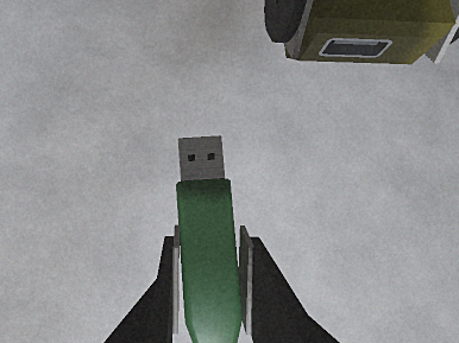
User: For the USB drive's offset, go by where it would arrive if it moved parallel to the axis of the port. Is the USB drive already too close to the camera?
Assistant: No
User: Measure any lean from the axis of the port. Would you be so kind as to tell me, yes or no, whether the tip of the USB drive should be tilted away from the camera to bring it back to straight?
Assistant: Yes
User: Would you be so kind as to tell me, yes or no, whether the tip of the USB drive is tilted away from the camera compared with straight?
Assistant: No
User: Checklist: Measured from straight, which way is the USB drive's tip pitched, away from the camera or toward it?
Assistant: The tip is pitched 11° toward the camera.
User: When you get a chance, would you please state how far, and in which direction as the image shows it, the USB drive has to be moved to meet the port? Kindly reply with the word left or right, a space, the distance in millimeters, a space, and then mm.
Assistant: right 39 mm
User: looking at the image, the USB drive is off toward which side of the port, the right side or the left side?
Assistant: the left side
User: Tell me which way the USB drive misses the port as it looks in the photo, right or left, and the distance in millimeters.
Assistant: Left, 39 millimeters
